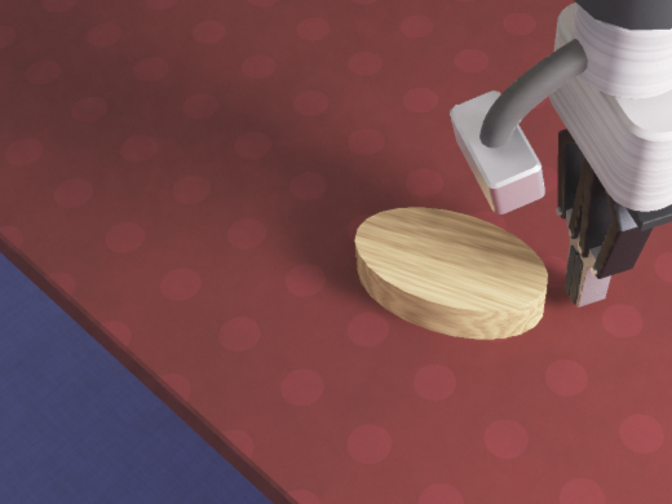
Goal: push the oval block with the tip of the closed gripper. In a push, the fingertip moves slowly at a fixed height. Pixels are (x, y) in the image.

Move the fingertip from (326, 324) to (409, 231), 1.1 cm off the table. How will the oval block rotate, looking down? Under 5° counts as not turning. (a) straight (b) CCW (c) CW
c
